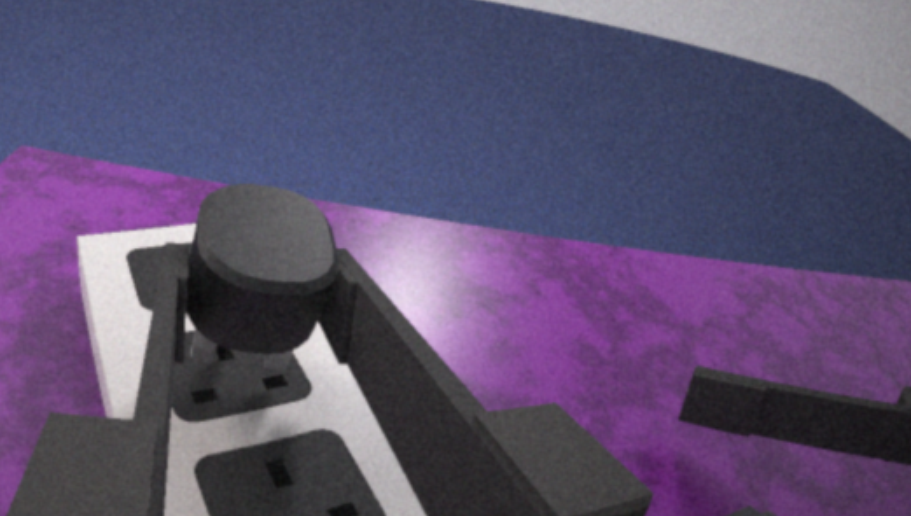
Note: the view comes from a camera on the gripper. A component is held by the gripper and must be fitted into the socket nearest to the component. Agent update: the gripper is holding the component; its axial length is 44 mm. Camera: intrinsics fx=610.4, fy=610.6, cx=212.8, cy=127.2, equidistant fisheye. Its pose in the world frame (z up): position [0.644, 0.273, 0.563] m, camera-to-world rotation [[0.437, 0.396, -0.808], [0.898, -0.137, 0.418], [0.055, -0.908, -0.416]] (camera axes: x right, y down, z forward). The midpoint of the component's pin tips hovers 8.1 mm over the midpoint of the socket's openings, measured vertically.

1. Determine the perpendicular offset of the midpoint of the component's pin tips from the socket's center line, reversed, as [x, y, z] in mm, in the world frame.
[3.7, -3.4, 0.0]

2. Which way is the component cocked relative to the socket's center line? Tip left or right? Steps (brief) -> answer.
Tip at [236, 337]
30 mm back along its center line: [258, 268]
If it were straight, that would be at [245, 260]
The difference has a component of 13.7 px right
At about 3.64 px/mm, that's 13.7 / 3.64 = 3.8 mm
Its top leans asin(3.8 / 30) = 7° that way, so its tip points left
Final answer: Left

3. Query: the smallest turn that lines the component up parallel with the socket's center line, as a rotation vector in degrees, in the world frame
[4, -8, 0]

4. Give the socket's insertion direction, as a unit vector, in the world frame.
[0.00, 0.00, -1.00]

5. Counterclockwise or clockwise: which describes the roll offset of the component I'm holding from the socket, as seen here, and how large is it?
Clockwise, 16°.

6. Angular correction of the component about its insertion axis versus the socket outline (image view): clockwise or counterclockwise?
counterclockwise

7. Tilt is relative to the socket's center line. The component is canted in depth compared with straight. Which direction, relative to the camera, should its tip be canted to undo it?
Toward the camera

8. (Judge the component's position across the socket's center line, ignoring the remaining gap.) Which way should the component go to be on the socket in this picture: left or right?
left

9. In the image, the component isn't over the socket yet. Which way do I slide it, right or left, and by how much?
Left, 0.9 mm

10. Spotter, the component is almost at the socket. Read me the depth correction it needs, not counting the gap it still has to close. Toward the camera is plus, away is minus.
+4.9 mm

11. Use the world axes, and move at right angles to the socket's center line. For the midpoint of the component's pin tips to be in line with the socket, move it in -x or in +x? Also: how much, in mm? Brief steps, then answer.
Move right ≈ -0.9 mm, along [0.53, 0.85, 0.00]
Move away from the camera ≈ -4.9 mm, along [-0.85, 0.53, 0.00]
x: -0.9 × 0.53 + -4.9 × -0.85 = 3.7 mm
Final answer: +x, 3.7 mm

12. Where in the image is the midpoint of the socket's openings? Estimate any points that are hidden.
[230, 366]

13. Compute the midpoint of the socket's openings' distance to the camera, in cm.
19.2 cm

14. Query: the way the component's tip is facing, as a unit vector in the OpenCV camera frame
[-0.17, 0.85, 0.49]

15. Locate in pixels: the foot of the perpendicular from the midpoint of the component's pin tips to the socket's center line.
[232, 348]

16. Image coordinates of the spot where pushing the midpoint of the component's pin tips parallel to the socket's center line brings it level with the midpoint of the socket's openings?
[234, 356]
